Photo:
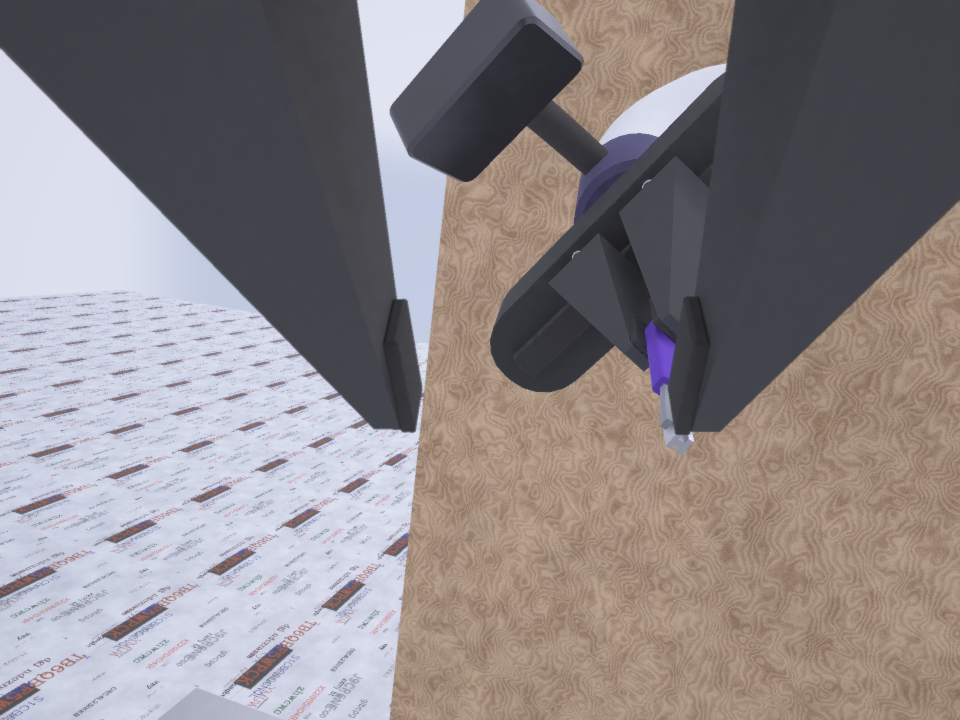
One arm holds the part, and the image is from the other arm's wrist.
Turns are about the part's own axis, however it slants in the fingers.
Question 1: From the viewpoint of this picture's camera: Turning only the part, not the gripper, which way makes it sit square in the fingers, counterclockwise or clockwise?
clockwise
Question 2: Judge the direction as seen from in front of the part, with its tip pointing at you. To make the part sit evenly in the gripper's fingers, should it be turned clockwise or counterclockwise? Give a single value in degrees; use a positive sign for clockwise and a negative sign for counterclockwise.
+10
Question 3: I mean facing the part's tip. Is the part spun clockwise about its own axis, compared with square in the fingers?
no
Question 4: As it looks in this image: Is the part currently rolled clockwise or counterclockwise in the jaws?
counterclockwise
